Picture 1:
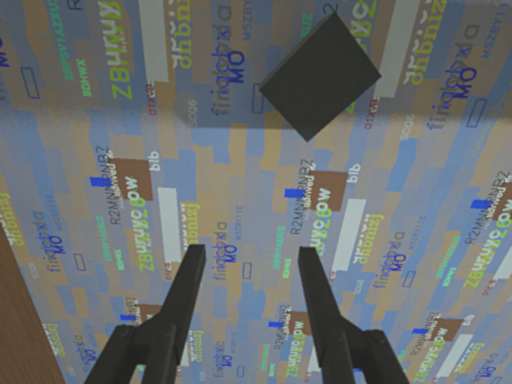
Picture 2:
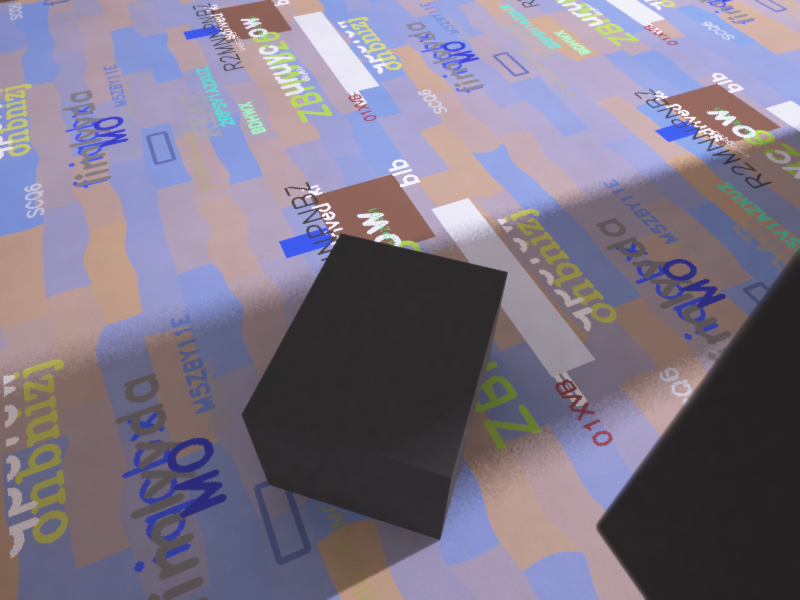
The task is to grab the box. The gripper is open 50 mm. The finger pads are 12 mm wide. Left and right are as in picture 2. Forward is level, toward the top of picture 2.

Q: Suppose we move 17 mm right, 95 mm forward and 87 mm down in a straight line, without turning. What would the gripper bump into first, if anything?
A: The box
